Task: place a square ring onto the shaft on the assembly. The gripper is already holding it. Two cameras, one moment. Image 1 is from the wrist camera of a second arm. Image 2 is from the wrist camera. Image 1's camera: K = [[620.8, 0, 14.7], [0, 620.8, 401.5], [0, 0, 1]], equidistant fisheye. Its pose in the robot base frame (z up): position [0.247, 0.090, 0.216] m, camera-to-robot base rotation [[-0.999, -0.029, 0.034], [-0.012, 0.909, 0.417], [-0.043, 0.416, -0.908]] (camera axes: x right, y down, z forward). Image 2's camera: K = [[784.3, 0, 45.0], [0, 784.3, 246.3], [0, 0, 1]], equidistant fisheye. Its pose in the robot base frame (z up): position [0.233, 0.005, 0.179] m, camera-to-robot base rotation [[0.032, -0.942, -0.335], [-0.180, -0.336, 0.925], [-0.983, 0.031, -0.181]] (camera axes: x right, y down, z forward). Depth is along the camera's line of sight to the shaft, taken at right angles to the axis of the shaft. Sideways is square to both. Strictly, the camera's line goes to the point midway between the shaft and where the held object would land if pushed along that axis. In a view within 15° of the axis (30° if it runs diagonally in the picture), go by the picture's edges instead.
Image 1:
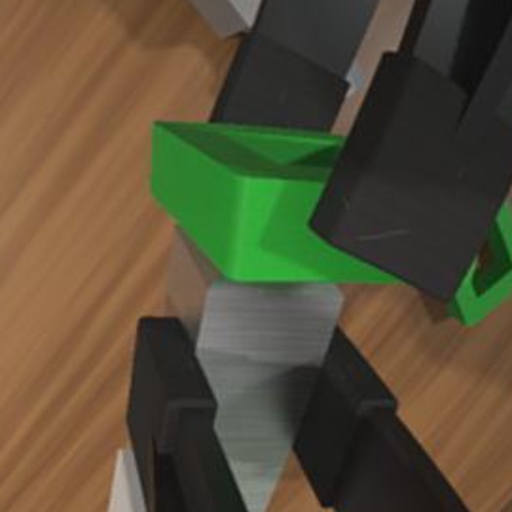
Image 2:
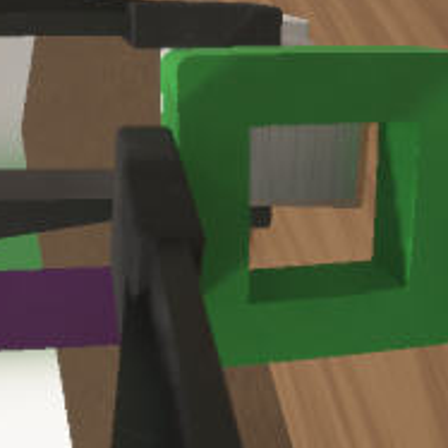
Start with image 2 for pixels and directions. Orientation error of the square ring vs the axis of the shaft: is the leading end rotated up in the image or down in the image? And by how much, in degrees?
Down, 2°
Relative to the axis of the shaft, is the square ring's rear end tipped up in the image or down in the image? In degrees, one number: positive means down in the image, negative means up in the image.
-2
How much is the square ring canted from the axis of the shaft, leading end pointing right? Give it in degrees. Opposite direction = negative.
-6
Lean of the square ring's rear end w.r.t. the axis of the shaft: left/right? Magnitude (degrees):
Right, 6°
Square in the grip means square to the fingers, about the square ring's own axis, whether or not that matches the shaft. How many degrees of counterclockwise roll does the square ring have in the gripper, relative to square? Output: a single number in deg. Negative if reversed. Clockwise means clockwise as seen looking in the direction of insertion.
3
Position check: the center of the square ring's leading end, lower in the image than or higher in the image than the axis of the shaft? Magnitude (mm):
Lower, 7.0 mm
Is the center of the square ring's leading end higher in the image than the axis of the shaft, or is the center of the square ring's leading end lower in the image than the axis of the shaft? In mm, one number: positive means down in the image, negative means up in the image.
7.0
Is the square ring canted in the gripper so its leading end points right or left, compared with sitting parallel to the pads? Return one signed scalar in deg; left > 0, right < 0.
0
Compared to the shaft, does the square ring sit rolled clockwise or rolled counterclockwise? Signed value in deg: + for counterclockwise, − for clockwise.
3
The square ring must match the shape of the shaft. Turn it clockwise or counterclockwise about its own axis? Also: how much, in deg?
Clockwise, 3°
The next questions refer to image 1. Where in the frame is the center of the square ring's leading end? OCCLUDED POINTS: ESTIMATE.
(300, 230)
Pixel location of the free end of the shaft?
(257, 246)
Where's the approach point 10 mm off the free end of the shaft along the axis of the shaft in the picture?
(269, 188)
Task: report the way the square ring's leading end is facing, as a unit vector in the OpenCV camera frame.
[0.03, 0.83, 0.56]
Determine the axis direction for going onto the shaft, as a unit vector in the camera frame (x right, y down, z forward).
[0.00, 0.76, 0.64]
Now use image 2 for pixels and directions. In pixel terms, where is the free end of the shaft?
(301, 137)
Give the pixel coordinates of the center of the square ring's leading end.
(303, 189)
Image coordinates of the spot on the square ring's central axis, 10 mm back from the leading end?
(327, 206)
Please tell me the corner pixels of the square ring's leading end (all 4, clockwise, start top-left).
(158, 49), (432, 46), (417, 309), (166, 331)
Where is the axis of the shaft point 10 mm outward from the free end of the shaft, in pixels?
(317, 152)
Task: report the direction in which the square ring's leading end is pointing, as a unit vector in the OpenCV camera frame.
[-0.01, -0.30, 0.95]
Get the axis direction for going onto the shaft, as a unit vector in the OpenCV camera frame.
[0.09, -0.33, 0.94]
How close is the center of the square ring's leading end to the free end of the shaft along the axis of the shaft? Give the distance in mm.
3.4 mm
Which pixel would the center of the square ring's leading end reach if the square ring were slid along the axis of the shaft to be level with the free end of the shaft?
(298, 183)
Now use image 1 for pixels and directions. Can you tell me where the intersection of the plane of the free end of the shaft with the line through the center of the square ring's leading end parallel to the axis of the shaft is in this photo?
(296, 249)
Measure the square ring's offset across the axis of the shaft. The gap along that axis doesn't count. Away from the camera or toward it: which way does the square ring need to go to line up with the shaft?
toward
